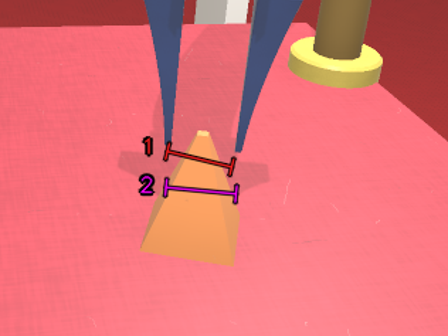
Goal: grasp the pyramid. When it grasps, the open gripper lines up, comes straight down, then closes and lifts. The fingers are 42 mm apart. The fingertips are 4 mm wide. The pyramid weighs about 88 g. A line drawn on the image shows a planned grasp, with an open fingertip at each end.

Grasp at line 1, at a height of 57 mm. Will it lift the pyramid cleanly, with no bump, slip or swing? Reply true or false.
true
